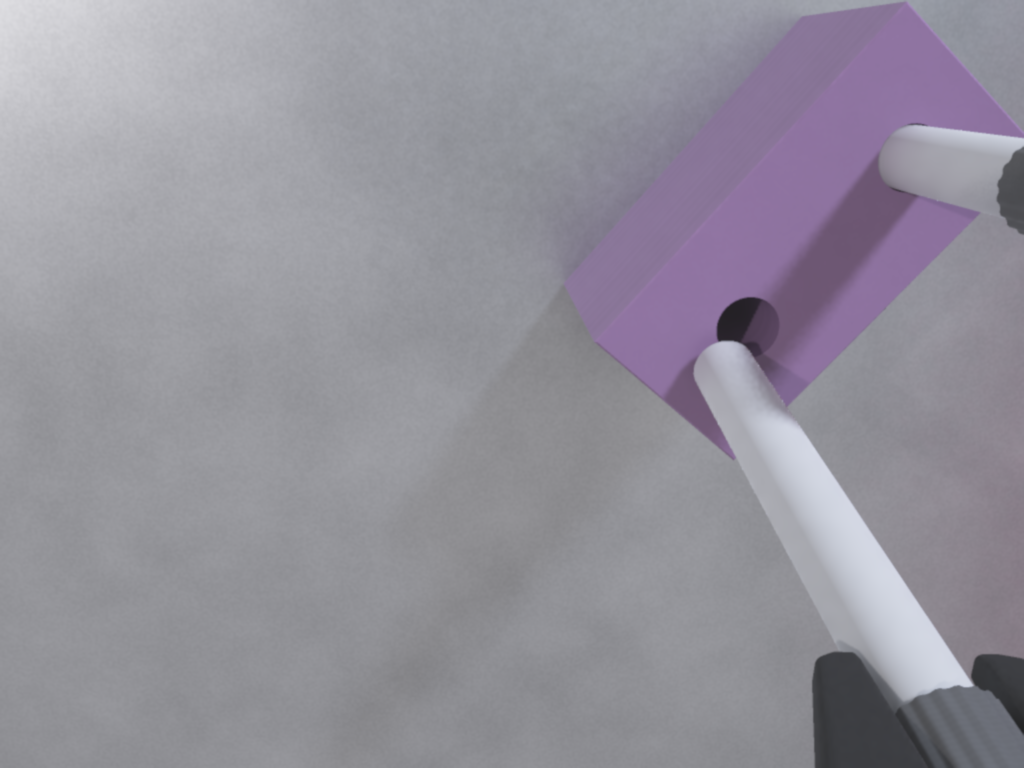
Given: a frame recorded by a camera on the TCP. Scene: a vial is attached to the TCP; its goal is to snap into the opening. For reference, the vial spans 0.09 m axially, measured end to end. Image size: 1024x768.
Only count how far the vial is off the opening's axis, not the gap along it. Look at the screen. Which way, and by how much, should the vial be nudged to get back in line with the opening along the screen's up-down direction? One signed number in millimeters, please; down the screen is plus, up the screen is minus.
-6.2 mm

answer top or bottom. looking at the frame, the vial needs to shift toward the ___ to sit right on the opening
top

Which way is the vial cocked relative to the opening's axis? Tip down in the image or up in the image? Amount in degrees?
Up, 12 degrees

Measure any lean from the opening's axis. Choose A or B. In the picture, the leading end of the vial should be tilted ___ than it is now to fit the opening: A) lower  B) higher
A

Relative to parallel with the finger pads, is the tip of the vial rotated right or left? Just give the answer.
Left

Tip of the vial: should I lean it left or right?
Right.

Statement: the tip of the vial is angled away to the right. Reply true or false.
false

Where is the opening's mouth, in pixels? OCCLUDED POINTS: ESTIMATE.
[747, 328]

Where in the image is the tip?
[721, 365]

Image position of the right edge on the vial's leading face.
[748, 364]

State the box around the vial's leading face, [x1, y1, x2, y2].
[695, 341, 748, 388]

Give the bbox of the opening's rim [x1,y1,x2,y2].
[716, 296, 779, 358]

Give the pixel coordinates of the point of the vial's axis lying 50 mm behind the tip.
[837, 558]

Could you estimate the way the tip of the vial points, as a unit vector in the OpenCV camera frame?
[-0.10, -0.52, 0.85]

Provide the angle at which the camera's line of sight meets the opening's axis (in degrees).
23 degrees

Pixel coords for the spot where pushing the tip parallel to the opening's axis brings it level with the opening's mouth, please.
[720, 363]
